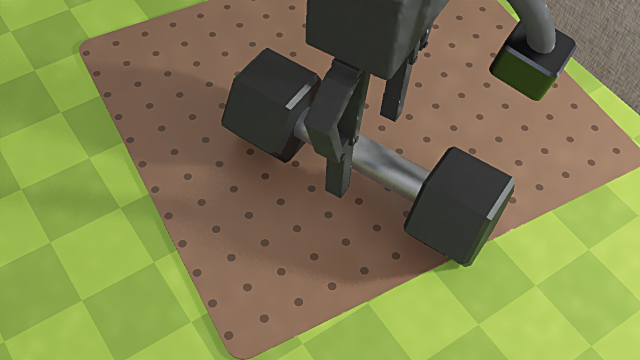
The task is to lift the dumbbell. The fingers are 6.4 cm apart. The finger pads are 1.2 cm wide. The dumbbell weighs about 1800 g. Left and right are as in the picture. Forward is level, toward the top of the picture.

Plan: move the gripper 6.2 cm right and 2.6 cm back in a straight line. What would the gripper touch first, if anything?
The dumbbell
